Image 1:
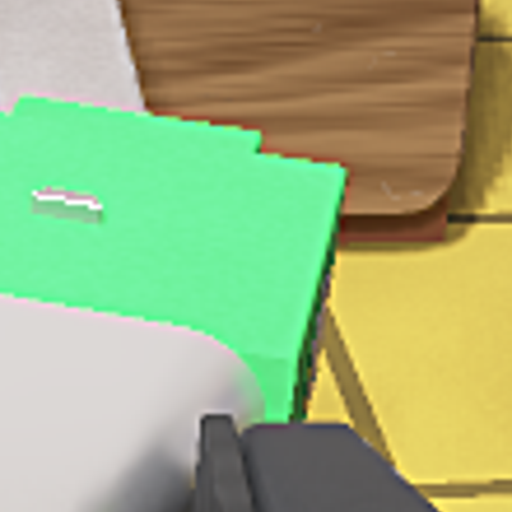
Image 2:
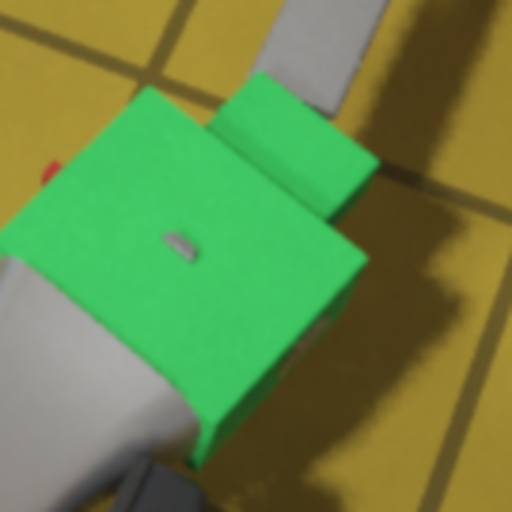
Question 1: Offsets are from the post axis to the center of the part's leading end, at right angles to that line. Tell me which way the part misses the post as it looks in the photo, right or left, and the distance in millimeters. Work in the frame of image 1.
Right, 3.8 millimeters

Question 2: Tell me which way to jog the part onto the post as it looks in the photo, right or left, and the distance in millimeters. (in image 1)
Left, 3.8 millimeters

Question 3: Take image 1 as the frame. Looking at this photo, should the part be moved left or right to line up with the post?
It should be moved left.

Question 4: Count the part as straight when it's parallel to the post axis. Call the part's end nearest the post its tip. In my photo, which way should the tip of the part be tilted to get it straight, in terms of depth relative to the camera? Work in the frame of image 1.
Toward the camera

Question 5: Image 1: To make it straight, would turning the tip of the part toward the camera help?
Yes

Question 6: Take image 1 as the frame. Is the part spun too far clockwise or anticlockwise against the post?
clockwise

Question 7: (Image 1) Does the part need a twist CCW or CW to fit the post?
It needs a 2.2° twist CCW.

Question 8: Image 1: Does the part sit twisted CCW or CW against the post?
It sits twisted 2.2° CW.

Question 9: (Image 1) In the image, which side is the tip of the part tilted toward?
Right
